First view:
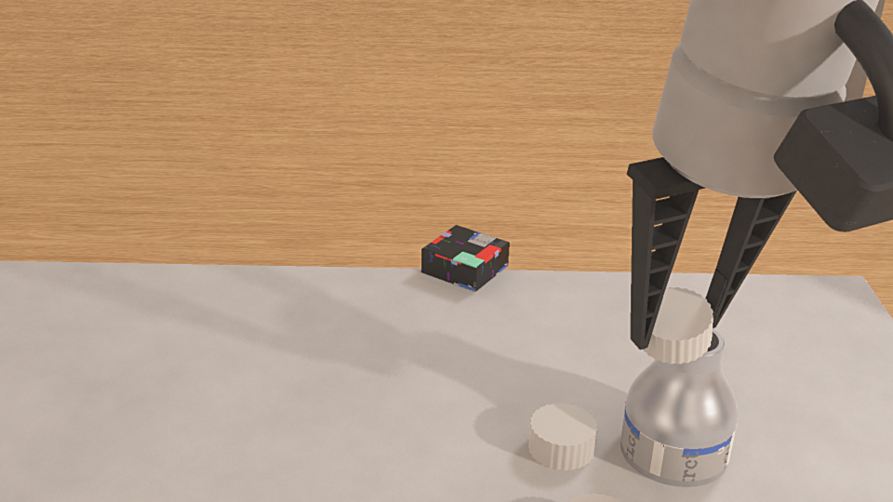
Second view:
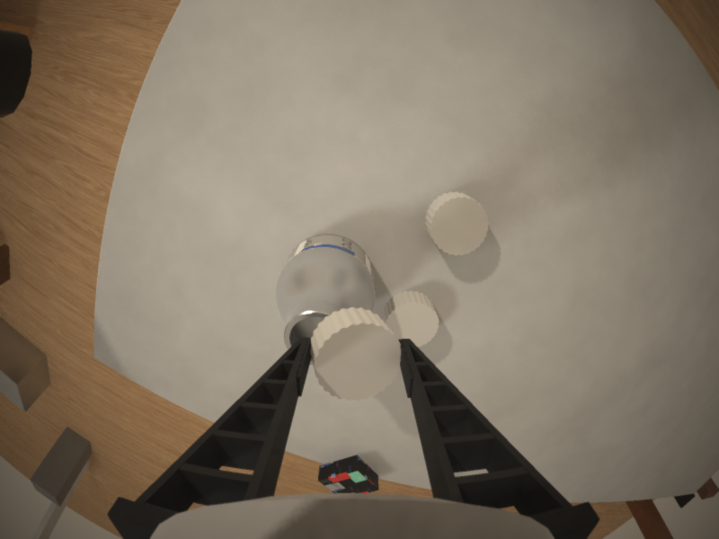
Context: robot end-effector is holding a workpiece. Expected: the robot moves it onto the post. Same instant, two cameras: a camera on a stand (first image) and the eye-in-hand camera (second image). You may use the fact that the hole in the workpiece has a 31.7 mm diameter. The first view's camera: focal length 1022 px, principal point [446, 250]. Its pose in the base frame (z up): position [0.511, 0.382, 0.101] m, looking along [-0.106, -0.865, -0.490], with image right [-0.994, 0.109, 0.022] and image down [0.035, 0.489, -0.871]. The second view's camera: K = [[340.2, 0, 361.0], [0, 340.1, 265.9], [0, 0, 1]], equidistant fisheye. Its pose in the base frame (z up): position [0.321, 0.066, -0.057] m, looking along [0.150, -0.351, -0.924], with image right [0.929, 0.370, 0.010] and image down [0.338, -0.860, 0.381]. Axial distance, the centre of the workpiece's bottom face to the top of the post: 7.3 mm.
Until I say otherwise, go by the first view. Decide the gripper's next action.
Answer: Swing the workpiece's rear end 5 degrees to the right and 15 degrees away from the viewer, pivoting on its leading end. Move the workpiece 9.1 mm to the right and 12.8 mm away from the viewer. Then guide it straight on.
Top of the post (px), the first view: [693, 338]
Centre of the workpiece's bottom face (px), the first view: [674, 336]
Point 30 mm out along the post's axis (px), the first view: [701, 286]
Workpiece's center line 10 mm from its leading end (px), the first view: [674, 322]
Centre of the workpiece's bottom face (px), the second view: [350, 345]
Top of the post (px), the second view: [316, 340]
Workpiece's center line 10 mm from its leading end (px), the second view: [356, 356]
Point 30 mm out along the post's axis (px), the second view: [309, 385]
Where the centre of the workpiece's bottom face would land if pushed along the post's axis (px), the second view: [350, 335]
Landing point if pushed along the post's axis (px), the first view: [672, 348]
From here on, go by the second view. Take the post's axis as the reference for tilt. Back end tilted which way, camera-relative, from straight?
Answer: Toward the camera.
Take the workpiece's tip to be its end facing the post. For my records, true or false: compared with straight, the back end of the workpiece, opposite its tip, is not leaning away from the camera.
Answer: True
